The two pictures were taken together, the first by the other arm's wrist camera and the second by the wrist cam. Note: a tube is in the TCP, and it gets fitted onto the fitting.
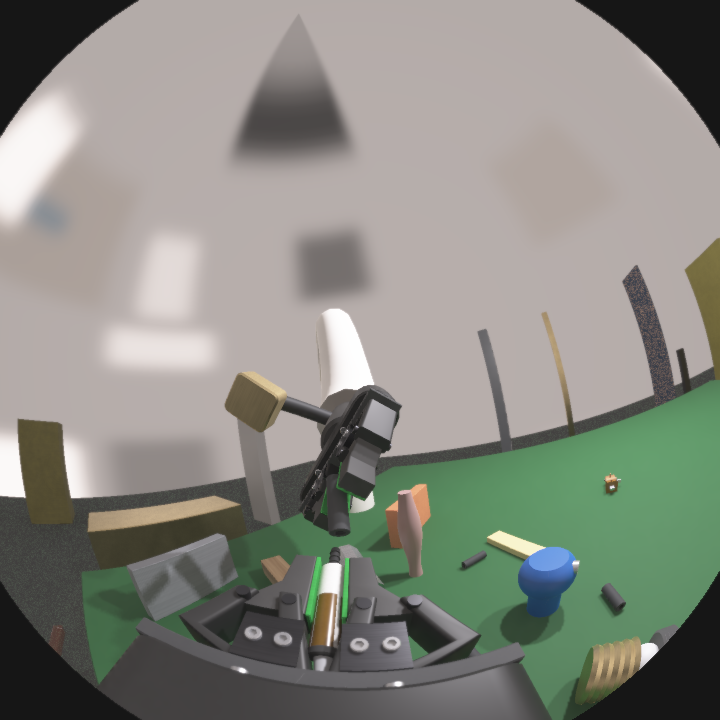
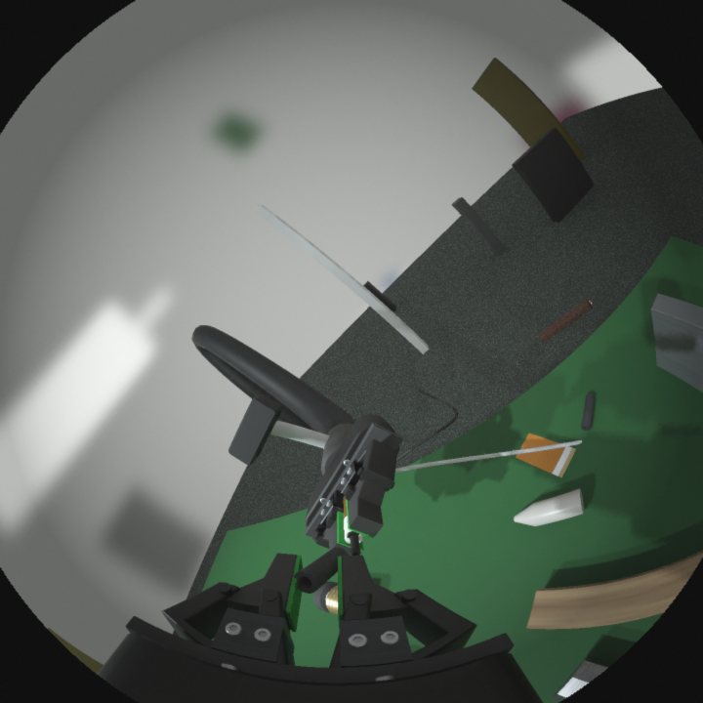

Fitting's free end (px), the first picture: [335, 549]
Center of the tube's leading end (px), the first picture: [339, 533]
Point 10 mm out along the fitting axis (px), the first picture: [337, 536]
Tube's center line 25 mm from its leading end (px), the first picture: [336, 486]
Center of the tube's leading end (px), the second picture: [338, 556]
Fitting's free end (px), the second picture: [355, 554]
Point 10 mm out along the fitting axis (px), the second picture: [357, 569]
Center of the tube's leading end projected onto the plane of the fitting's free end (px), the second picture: [338, 552]
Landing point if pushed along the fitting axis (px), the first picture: [339, 537]
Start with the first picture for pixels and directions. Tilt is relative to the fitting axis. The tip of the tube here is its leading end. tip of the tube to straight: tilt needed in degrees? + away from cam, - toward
-29°
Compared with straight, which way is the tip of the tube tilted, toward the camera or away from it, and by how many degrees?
Away from the camera, 29°
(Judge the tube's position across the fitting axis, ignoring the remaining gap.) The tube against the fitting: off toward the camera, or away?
toward the camera
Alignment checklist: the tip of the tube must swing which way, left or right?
left
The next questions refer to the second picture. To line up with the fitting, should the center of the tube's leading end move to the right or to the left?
Right
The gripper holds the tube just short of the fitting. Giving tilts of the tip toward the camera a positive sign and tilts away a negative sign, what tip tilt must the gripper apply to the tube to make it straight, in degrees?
+22°
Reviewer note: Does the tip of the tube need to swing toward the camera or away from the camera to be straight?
The tip needs to swing 22° toward the camera.
